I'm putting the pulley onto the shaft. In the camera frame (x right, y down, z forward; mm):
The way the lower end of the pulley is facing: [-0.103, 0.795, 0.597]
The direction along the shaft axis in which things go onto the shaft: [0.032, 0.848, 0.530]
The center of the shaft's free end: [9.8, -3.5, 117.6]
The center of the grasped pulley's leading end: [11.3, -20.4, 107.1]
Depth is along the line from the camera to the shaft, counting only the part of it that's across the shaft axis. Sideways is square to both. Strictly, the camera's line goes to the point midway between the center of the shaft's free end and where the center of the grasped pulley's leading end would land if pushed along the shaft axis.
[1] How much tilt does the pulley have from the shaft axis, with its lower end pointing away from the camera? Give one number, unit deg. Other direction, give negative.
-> 4
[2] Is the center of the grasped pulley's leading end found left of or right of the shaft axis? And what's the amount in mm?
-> 2.2 mm right
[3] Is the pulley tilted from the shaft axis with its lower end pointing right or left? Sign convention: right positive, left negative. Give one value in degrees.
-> -8
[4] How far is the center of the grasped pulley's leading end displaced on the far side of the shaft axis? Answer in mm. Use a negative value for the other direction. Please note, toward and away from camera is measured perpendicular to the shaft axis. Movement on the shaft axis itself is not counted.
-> 0.2
